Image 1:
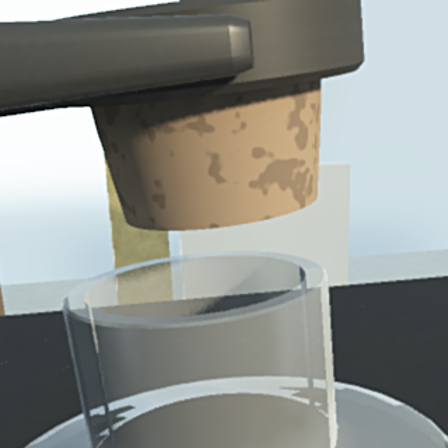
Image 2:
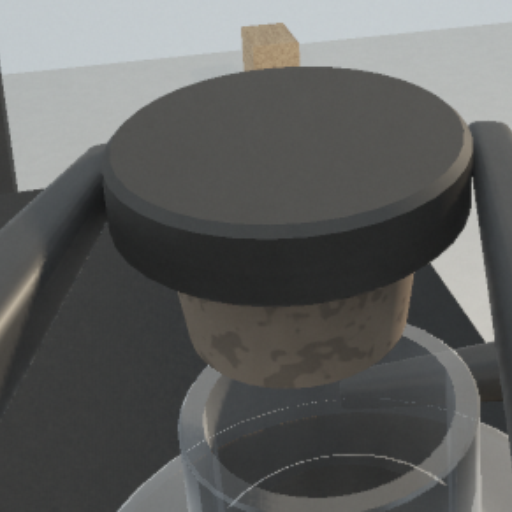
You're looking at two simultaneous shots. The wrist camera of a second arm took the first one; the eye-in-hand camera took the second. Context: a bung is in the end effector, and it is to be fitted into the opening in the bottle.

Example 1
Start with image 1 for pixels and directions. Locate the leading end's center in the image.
x=221, y=206
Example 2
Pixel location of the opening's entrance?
x=195, y=282
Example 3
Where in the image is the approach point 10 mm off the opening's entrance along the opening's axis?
x=187, y=212
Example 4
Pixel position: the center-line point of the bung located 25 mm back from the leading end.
x=194, y=12
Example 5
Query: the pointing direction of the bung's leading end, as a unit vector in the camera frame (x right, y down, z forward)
[0.11, 0.91, 0.41]
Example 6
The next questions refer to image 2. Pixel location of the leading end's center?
x=299, y=314
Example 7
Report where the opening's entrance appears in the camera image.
x=330, y=400
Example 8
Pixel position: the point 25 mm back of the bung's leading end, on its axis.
x=290, y=136
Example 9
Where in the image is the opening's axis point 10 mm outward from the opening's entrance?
x=325, y=333
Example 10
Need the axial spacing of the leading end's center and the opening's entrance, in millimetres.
10 mm
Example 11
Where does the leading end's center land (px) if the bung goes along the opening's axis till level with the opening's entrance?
x=304, y=378
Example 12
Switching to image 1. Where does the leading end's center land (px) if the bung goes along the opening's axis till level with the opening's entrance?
x=229, y=273
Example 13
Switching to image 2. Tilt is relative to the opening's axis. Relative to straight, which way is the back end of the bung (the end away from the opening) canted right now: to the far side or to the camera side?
Camera side
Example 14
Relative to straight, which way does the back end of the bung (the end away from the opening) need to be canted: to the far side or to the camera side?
Far side
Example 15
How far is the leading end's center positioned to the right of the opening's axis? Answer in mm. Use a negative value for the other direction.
-3
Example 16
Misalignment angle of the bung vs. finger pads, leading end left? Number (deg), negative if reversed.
3
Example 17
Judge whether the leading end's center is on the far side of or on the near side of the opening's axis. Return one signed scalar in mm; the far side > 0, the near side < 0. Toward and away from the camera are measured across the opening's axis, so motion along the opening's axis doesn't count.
5
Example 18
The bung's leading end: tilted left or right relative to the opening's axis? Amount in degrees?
left, 1°
